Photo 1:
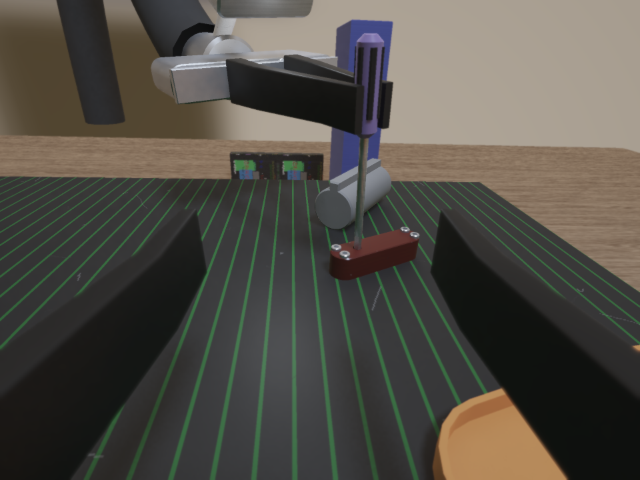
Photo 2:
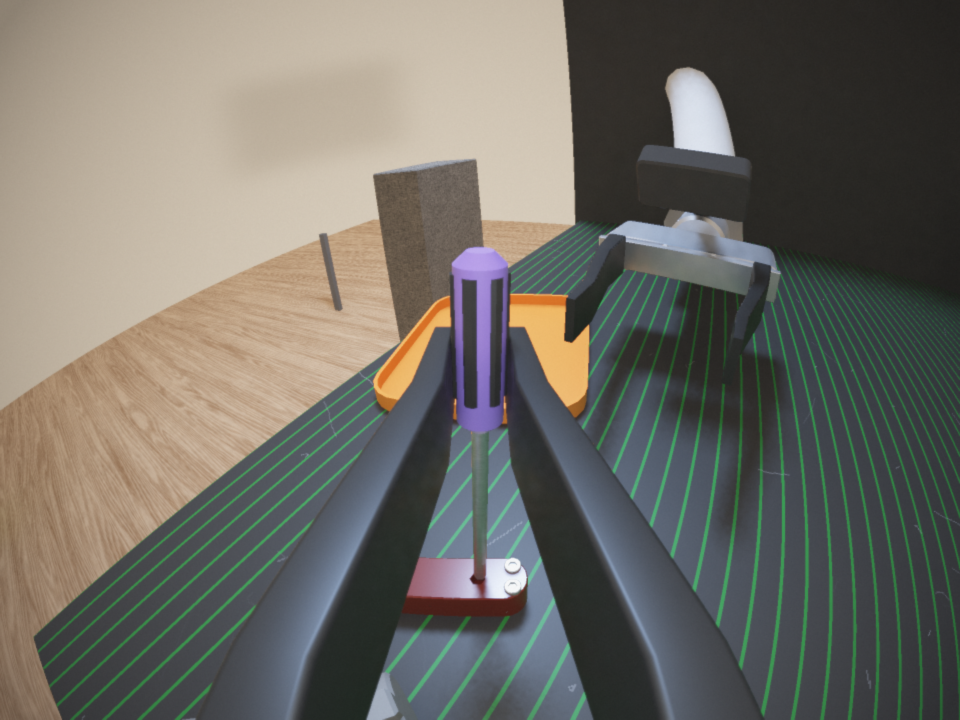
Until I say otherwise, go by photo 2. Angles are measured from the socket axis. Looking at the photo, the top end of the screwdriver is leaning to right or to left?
right
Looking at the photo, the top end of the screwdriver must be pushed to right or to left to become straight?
left
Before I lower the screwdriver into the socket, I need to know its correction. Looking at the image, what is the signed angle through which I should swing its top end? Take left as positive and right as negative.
5°
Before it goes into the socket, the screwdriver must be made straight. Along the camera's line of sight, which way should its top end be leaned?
Toward the camera
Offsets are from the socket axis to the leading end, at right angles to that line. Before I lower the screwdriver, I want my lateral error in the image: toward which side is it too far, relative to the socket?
The right.
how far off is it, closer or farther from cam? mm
farther, 1 mm
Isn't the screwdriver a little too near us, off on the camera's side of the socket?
No
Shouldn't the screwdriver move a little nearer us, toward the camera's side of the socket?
Yes
